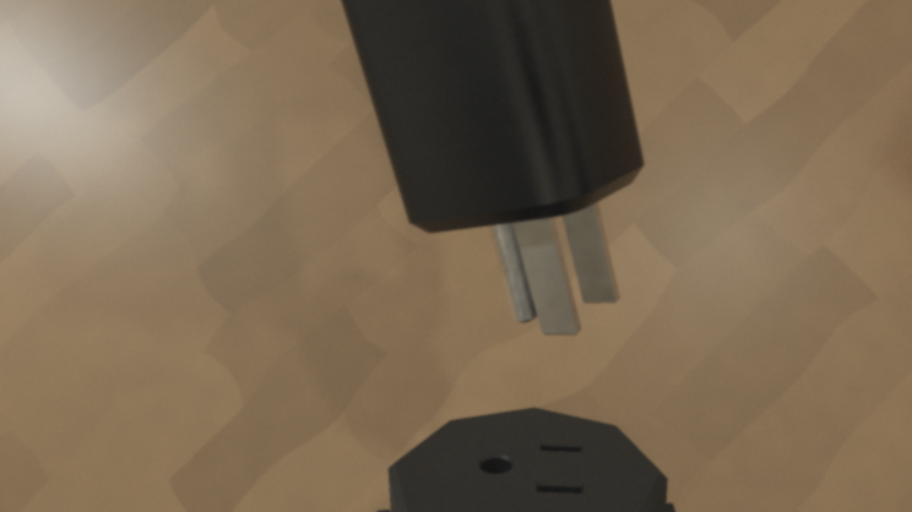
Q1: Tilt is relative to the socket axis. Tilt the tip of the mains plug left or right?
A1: Left
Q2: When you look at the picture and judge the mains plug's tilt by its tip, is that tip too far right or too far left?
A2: The tip is too far right.
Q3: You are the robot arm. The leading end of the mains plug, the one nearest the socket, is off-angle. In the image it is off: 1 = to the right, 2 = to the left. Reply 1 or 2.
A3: 1
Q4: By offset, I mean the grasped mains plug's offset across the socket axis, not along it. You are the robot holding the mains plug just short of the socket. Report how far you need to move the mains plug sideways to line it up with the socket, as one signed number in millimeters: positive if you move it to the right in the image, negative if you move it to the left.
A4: -4.2 mm
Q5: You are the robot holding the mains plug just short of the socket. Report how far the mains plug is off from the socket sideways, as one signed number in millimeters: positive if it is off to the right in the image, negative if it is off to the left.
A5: +4.2 mm
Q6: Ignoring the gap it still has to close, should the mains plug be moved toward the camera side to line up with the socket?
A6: Yes
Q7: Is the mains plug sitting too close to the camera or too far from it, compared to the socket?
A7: Too far
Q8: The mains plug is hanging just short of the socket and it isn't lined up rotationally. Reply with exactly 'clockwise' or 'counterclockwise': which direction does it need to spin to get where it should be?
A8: counterclockwise
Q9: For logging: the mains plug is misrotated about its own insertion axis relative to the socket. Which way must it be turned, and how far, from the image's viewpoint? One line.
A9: counterclockwise 31 degrees
